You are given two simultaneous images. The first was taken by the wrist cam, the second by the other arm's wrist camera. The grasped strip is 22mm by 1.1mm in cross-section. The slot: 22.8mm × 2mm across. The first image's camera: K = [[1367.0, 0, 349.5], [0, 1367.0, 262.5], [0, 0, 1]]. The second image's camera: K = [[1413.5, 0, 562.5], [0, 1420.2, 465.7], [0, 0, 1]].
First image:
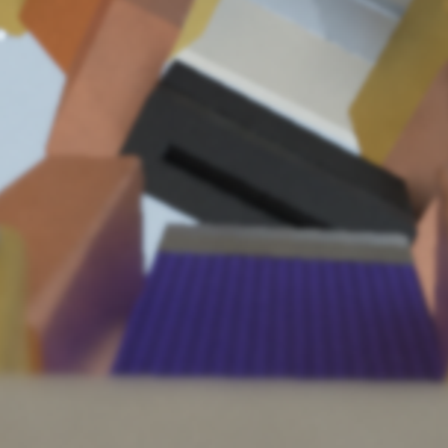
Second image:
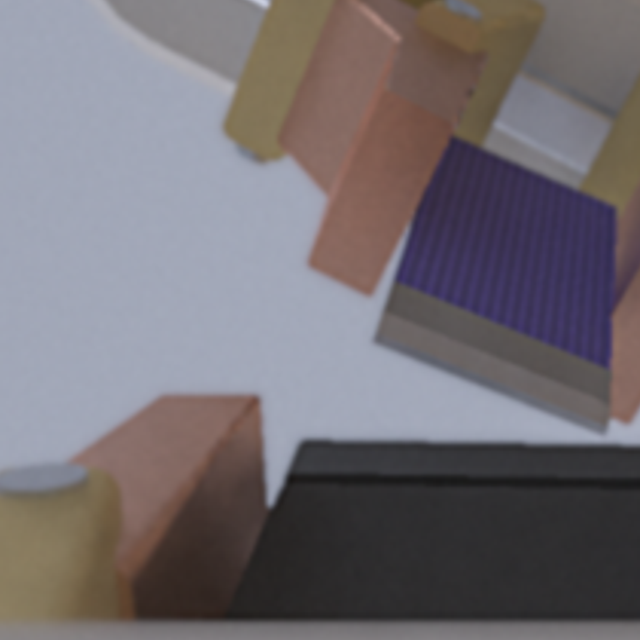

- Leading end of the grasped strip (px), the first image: (286, 234)
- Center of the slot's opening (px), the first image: (265, 203)
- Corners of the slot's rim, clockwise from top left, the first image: (168, 143), (368, 246), (359, 262), (160, 160)
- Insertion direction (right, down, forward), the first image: [-0.02, -0.29, 0.96]
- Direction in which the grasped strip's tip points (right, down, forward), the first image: [-0.04, -0.26, 0.97]
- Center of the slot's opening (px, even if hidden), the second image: (498, 497)
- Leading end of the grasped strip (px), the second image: (492, 386)
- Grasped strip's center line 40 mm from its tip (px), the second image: (524, 201)
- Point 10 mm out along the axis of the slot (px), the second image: (509, 432)
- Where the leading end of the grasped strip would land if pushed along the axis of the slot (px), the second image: (473, 475)
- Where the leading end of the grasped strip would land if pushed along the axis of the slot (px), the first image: (290, 195)
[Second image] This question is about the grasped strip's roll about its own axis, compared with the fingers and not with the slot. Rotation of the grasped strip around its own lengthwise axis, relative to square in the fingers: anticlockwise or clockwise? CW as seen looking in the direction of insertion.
Clockwise
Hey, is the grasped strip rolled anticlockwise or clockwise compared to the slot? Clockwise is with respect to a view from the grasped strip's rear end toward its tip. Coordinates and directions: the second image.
Anticlockwise
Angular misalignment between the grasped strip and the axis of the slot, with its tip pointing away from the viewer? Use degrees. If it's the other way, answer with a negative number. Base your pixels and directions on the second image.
2
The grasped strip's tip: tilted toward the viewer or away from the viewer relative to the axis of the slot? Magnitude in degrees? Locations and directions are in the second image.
Away, 2°
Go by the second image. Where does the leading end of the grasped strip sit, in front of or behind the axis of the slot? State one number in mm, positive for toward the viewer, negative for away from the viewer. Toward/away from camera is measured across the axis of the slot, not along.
1.5
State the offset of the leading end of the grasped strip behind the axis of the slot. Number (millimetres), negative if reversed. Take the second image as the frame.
-1.5
